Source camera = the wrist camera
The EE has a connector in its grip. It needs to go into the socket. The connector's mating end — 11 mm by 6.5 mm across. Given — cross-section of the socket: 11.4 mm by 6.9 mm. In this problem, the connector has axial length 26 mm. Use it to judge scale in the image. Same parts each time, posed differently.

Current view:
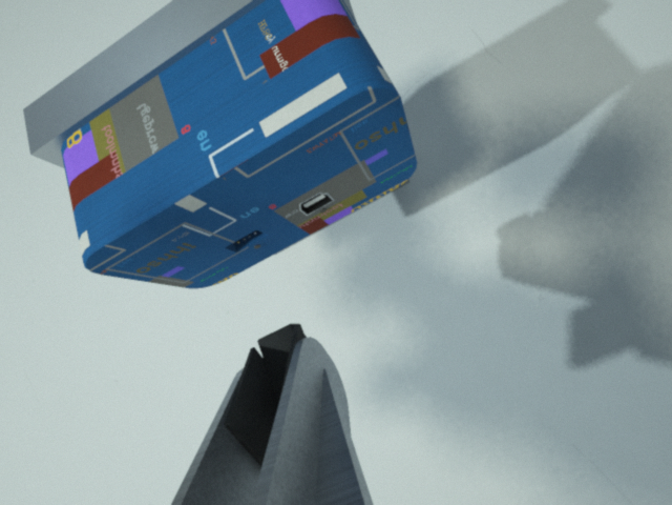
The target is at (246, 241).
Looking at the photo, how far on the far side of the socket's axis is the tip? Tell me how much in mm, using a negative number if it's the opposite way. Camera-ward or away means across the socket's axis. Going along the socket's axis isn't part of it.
0.0
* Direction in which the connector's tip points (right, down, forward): [-0.39, -0.87, 0.32]

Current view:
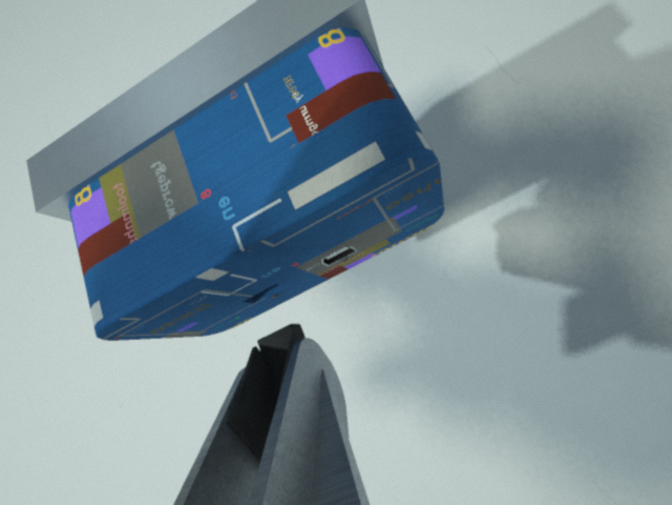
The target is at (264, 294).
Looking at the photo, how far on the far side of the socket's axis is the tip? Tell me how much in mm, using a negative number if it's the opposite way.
0.0
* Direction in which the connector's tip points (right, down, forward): [-0.39, -0.87, 0.30]

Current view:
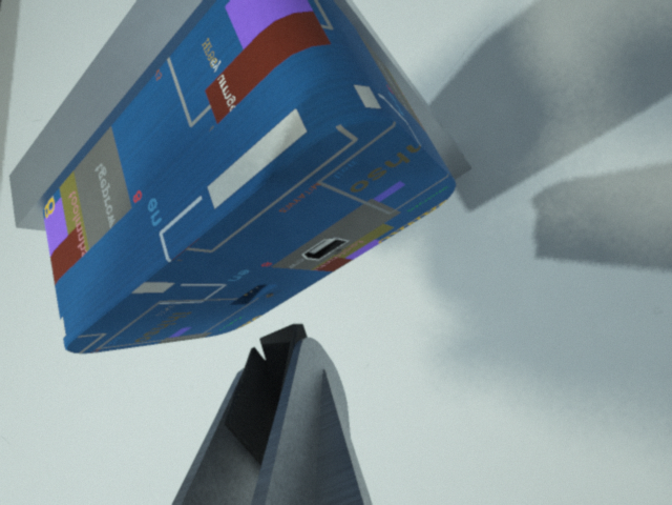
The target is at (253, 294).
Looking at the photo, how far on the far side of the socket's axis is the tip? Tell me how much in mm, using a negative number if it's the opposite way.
+9.7
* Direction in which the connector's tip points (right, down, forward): [-0.35, -0.89, 0.29]

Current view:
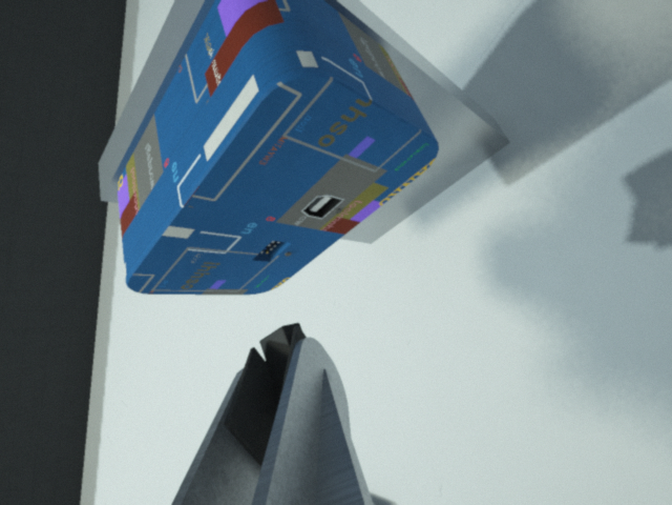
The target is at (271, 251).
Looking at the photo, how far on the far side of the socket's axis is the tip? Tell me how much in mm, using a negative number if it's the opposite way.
+0.8
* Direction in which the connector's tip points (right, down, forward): [-0.39, -0.87, 0.32]

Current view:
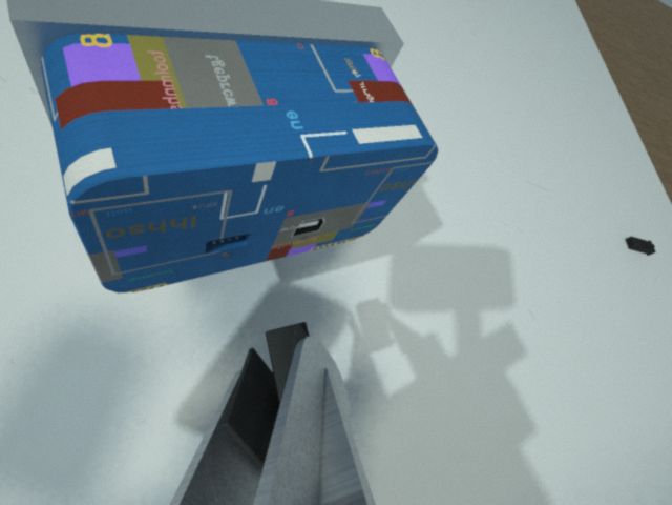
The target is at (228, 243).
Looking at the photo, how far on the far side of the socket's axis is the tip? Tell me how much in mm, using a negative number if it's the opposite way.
+11.4
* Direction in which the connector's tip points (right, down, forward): [-0.26, -0.91, 0.33]

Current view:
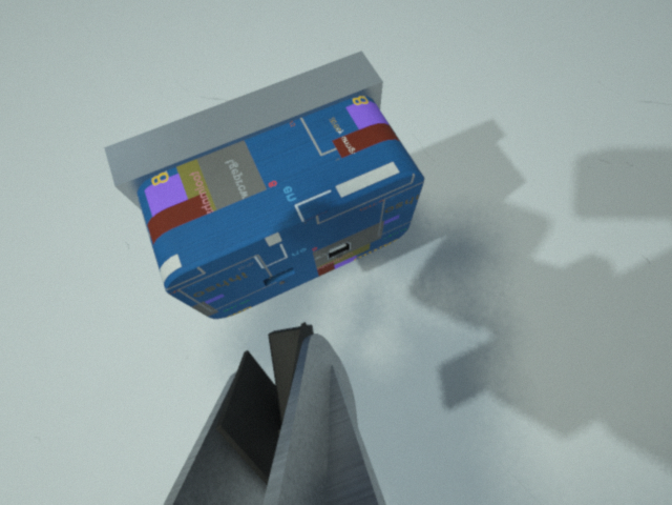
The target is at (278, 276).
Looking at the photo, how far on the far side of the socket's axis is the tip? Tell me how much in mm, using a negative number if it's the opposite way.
-26.8
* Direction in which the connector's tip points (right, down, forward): [-0.17, -0.98, 0.11]

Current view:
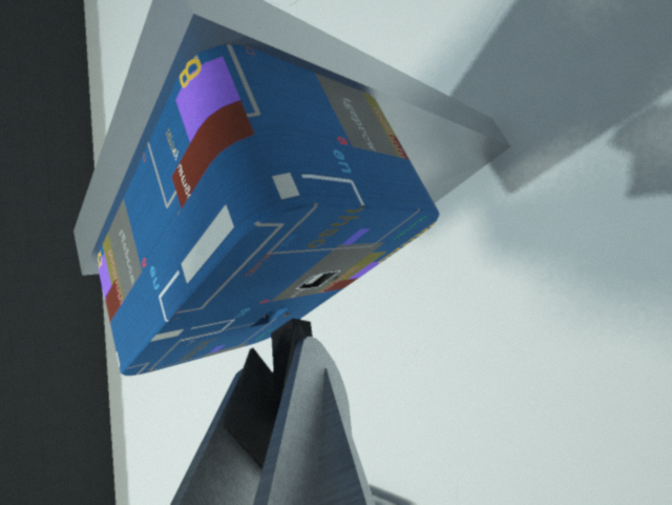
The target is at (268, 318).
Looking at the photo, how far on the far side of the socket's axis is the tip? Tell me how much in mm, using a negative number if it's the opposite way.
-1.0
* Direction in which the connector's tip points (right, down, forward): [-0.16, -0.82, 0.55]

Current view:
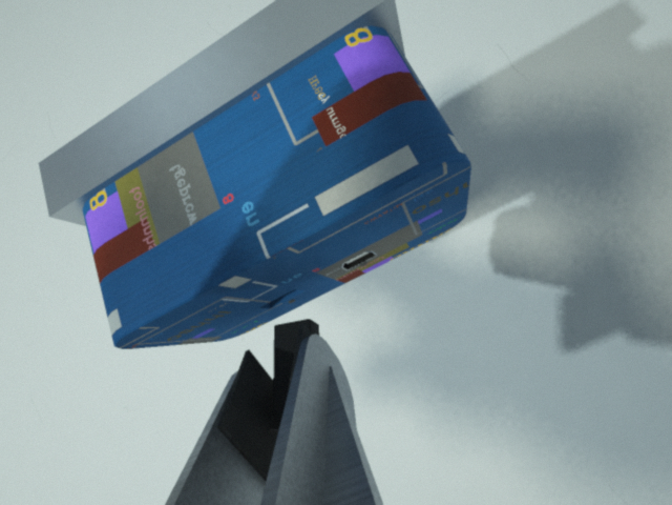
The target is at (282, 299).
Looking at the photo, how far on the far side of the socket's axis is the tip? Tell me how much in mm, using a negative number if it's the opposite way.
+3.1
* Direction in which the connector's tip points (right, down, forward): [-0.07, -0.88, 0.48]
